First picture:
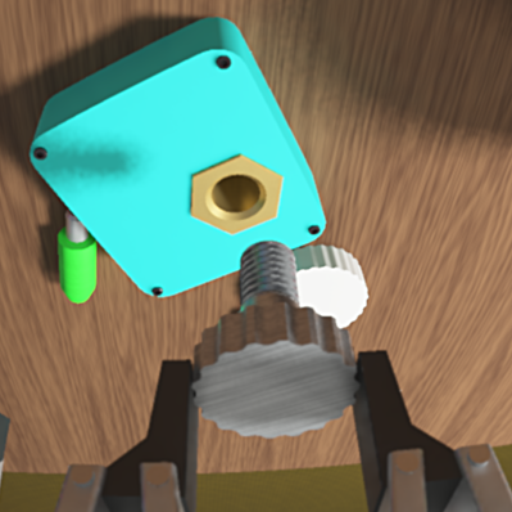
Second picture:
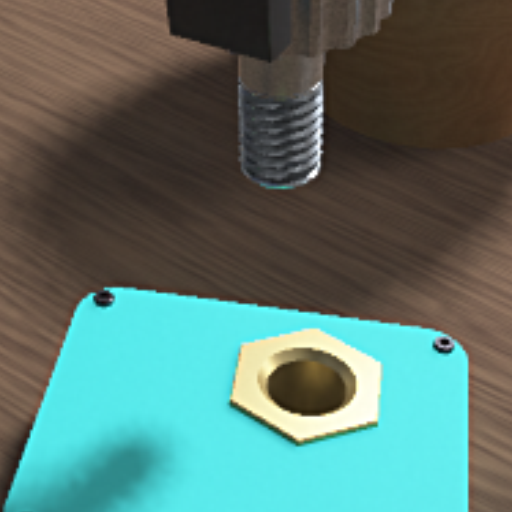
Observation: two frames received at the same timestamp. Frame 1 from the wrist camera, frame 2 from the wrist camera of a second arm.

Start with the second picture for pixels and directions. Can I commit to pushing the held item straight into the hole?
No. Swing the held item's tail end 4° right and 2° farther from the camera, pivoting on its leading end. Shift the held item 10.9 mm right and 11.2 mm closer to the camera. Then slide it straight in.
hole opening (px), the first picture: (236, 197)
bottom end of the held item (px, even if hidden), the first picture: (267, 259)
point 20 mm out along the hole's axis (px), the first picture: (240, 236)
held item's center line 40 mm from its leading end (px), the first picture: (274, 375)
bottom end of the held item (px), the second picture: (280, 166)
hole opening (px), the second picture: (307, 381)
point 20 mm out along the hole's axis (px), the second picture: (317, 309)
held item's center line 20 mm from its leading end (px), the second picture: (280, 76)
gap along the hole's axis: 45.6 mm
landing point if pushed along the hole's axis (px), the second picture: (262, 340)
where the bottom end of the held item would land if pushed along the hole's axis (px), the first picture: (251, 163)
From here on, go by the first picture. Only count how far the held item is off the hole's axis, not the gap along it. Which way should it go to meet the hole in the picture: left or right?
Left
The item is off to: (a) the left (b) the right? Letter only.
b
